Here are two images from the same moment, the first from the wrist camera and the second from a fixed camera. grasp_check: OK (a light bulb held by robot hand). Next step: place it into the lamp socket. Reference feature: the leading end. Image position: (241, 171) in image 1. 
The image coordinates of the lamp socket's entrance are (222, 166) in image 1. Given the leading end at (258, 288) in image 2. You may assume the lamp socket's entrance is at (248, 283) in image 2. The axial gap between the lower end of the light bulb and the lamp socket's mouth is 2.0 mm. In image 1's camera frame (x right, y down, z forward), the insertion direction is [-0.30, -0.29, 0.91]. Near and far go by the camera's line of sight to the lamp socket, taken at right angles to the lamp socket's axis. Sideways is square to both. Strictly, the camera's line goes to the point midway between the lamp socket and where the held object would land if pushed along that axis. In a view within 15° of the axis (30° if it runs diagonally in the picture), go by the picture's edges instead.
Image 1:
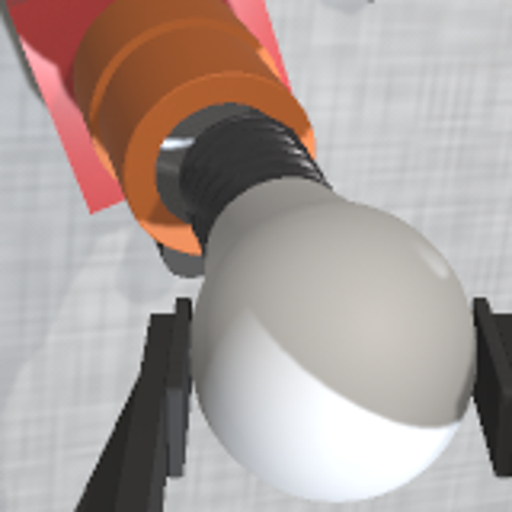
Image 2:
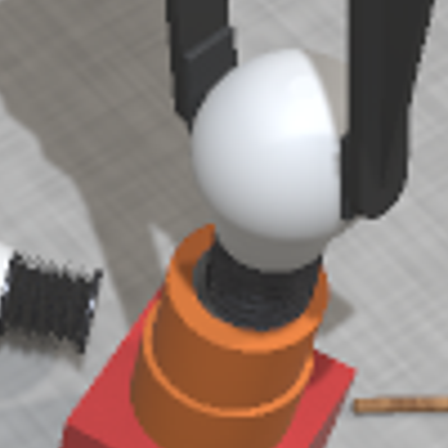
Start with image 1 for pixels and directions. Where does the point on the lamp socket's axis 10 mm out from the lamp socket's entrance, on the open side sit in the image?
(236, 190)
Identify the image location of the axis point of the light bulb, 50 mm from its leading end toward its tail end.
(324, 330)
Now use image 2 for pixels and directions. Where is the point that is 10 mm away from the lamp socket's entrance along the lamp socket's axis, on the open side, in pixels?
(255, 258)
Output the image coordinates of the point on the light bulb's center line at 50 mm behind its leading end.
(287, 160)
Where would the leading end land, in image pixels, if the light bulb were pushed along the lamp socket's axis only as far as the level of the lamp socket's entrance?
(256, 292)
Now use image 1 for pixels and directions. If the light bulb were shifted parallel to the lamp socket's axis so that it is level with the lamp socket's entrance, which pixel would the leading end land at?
(238, 166)
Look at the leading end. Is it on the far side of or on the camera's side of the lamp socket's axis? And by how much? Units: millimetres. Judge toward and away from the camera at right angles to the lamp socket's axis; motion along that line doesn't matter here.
Far side, 1.9 mm
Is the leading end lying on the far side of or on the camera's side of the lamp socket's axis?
Far side
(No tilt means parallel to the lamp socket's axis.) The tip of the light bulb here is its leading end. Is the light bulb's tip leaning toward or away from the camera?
It's leaning toward the camera.
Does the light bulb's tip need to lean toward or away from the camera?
It needs to lean away from the camera.
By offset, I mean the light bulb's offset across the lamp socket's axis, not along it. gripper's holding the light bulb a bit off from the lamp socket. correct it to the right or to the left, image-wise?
to the left
